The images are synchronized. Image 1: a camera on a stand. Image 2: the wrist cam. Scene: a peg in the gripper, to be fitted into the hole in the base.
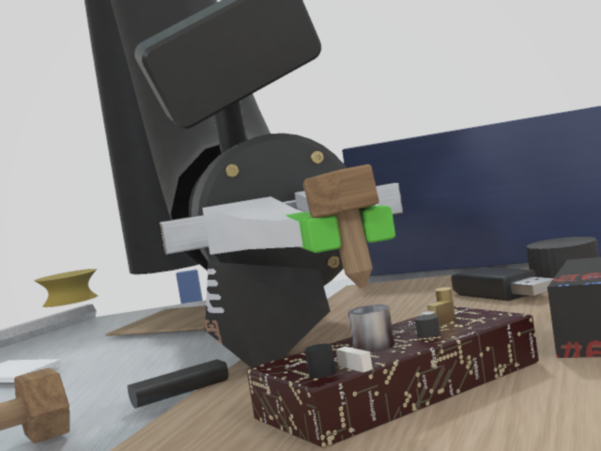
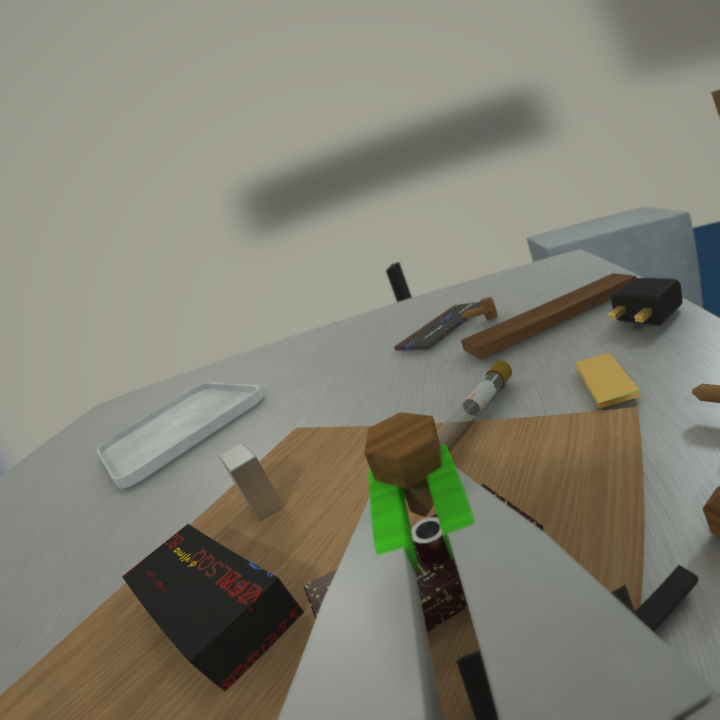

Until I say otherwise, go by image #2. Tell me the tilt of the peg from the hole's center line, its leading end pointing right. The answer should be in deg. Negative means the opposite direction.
-2.7
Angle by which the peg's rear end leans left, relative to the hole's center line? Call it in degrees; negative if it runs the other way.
-2.7
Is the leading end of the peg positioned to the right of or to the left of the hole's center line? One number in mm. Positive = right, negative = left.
0.8
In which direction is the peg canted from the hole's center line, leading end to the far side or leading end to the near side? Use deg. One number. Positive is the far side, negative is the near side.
5.6
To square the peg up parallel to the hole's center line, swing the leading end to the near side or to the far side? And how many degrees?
5.6° to the near side
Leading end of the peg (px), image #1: (362, 287)
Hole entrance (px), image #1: (368, 309)
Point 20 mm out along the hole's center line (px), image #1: (357, 237)
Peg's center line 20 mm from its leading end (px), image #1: (345, 215)
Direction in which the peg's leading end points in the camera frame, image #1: [0.23, 0.97, -0.01]
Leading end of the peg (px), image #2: (424, 514)
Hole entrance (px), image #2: (427, 529)
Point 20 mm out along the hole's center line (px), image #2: (409, 482)
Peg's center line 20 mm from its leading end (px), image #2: (409, 466)
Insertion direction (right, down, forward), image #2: [0.35, 0.89, 0.29]
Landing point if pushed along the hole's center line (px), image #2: (429, 528)
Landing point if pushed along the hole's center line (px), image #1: (365, 310)
